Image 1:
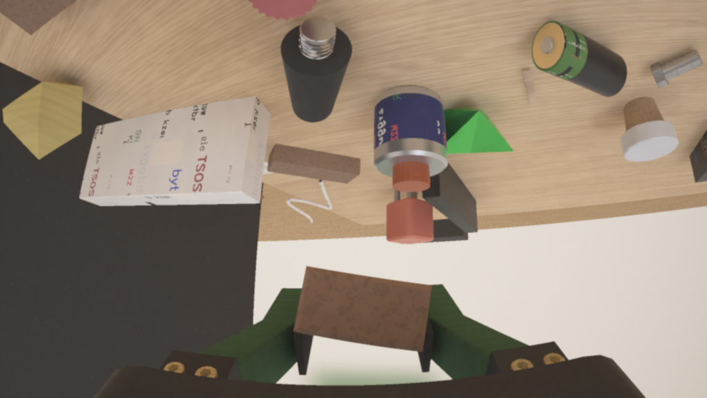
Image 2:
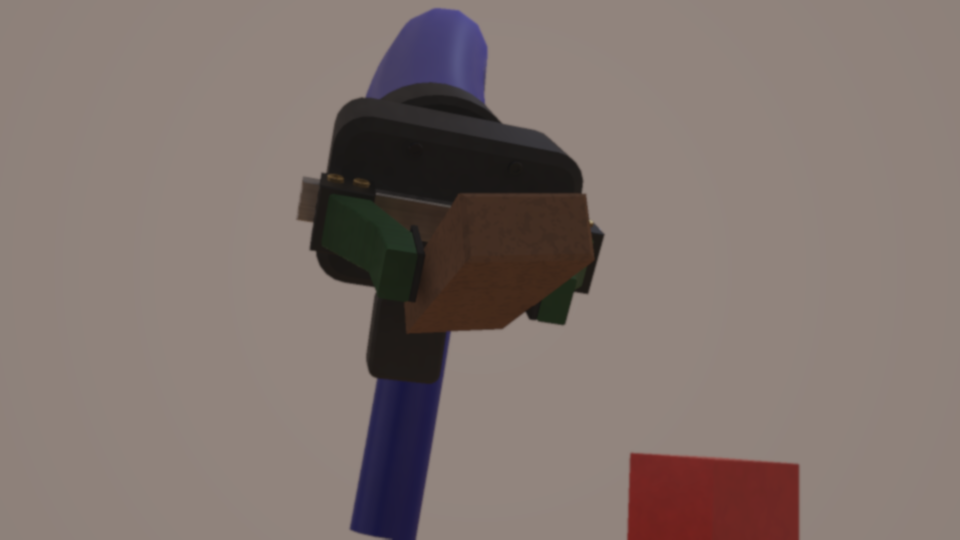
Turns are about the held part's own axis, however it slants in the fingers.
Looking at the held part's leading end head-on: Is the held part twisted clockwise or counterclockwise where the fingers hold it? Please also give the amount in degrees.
11 degrees counterclockwise

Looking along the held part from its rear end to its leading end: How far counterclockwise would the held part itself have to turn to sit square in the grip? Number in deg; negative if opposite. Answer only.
11

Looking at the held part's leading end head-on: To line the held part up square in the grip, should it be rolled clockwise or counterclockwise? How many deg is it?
11 degrees clockwise

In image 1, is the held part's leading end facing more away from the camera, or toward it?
Away
